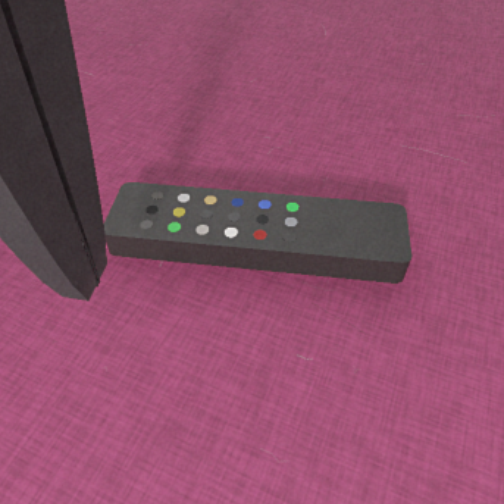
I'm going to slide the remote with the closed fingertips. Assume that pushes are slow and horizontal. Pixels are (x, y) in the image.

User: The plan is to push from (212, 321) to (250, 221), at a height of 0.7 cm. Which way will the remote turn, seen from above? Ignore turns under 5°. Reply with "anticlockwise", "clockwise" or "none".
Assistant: clockwise
